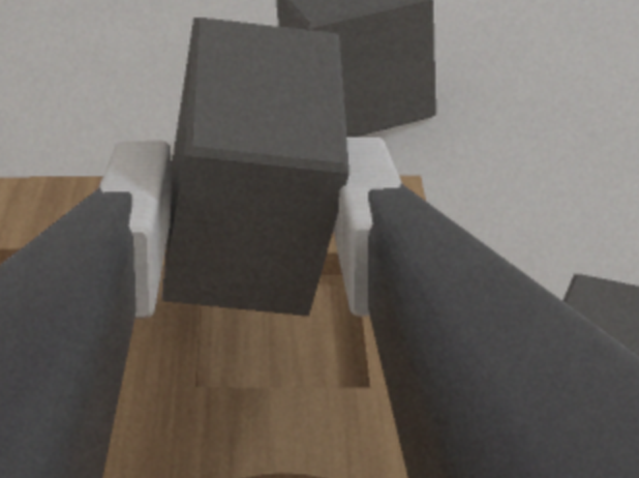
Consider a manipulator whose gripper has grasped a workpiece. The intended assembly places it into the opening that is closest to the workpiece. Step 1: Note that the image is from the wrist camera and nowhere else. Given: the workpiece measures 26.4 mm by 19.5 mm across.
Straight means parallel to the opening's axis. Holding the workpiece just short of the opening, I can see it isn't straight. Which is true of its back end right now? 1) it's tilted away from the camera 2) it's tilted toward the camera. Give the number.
2
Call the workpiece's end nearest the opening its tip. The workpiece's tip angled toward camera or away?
away
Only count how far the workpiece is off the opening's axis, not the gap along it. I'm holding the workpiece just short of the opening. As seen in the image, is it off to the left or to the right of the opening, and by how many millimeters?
To the left, 6.2 mm
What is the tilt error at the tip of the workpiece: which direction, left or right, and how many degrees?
Left, 9.0°
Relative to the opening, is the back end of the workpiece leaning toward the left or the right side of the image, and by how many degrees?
Toward the right side, 9.0 degrees
